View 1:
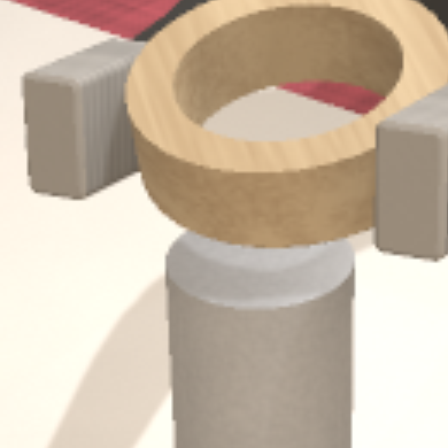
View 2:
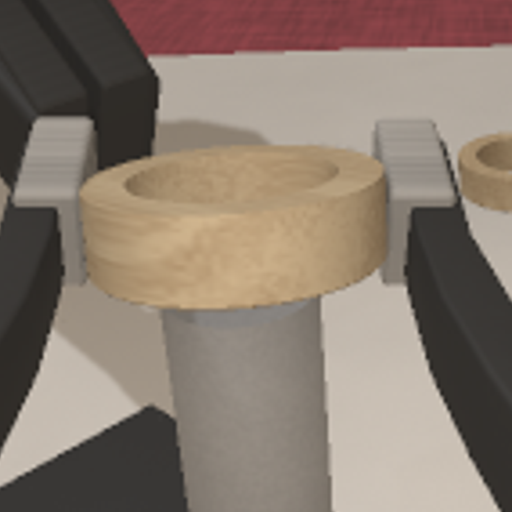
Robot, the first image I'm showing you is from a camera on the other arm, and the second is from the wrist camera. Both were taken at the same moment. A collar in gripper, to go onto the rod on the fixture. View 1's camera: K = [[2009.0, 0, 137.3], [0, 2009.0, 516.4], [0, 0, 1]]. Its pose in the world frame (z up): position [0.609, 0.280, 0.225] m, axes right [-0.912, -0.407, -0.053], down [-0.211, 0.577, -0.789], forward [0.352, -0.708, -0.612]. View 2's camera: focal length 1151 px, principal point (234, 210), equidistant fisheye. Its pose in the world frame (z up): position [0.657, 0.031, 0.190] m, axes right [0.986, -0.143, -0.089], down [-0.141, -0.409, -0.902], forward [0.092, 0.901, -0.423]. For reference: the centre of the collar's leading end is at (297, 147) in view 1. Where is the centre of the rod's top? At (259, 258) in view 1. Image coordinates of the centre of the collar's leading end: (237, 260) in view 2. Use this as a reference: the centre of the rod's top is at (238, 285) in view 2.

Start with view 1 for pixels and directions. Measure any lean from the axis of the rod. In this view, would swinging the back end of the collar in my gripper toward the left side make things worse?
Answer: Yes
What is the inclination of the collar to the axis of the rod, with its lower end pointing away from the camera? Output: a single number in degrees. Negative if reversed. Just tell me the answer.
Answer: +8.9
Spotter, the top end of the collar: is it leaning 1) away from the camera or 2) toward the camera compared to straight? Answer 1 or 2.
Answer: 2
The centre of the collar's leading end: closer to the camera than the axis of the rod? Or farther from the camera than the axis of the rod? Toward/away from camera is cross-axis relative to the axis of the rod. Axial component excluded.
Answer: farther
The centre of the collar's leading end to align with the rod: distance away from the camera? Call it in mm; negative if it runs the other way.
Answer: -7.2
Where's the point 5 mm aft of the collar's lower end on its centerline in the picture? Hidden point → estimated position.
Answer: (291, 101)
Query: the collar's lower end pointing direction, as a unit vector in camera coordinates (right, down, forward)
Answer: [0.17, 0.68, 0.72]
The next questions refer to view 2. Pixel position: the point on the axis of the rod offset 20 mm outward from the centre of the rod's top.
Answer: (220, 104)
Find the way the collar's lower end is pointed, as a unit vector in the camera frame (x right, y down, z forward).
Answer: [0.07, 0.97, 0.25]
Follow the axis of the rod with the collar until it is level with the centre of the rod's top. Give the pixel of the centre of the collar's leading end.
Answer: (243, 325)
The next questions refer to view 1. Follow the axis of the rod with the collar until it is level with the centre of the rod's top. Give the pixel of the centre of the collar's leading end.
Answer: (297, 217)
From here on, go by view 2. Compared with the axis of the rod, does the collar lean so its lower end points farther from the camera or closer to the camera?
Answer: closer
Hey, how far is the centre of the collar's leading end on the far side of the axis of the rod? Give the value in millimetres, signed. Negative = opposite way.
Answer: -8.0
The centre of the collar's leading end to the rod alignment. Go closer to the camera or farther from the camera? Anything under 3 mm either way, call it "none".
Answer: farther
